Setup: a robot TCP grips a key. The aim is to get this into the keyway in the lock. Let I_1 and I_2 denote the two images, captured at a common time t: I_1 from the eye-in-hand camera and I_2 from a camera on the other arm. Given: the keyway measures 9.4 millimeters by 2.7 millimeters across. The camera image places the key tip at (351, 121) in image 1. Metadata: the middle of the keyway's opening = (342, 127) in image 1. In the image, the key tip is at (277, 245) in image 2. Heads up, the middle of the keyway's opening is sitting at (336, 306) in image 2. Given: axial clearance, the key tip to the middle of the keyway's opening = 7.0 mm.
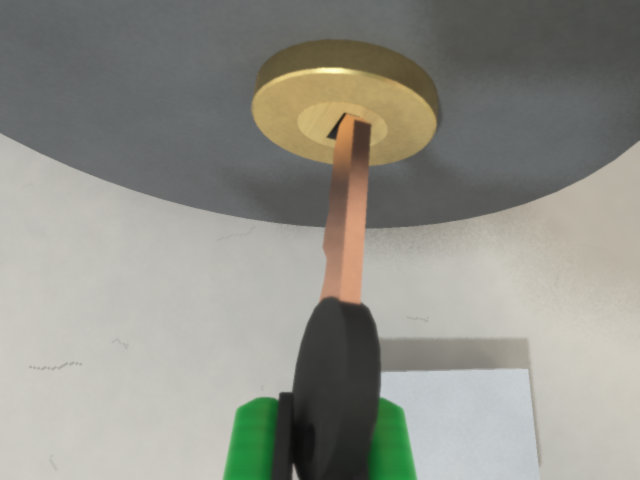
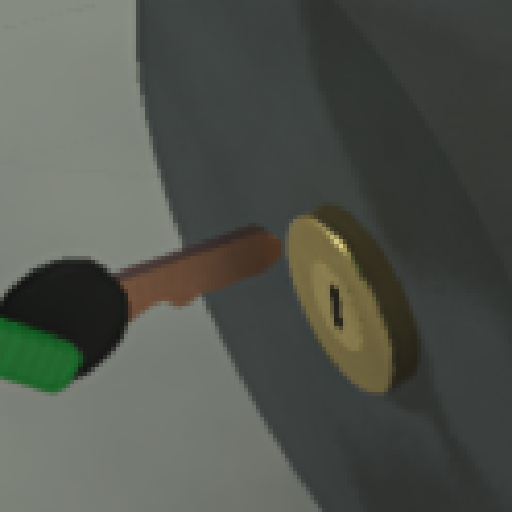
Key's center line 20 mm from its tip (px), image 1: (339, 263)
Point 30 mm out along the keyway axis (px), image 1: (319, 307)
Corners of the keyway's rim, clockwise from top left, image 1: (344, 111), (360, 116), (340, 141), (325, 137)
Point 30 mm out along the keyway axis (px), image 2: (163, 393)
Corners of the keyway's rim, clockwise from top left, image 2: (329, 279), (338, 289), (343, 333), (334, 324)
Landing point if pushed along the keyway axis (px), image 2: (318, 226)
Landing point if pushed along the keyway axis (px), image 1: (356, 75)
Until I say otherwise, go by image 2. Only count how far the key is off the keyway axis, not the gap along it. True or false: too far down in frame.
False
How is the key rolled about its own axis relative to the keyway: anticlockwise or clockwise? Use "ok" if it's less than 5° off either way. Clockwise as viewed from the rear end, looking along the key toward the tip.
ok
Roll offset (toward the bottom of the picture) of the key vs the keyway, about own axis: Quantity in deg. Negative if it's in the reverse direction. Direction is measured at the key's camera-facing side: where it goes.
0
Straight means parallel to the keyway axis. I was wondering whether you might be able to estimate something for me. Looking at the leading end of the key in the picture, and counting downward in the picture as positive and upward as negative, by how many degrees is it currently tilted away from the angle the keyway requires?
+5°
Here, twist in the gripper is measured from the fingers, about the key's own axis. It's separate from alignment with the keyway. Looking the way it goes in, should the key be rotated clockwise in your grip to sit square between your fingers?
No
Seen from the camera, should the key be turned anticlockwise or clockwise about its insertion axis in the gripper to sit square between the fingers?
Anticlockwise
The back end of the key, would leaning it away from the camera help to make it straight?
Yes
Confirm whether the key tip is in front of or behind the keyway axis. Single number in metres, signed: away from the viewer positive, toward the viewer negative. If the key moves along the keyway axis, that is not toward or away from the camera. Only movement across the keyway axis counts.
-0.0078
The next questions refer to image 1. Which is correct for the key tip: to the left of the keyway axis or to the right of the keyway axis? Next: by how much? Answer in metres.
0.0012 m right
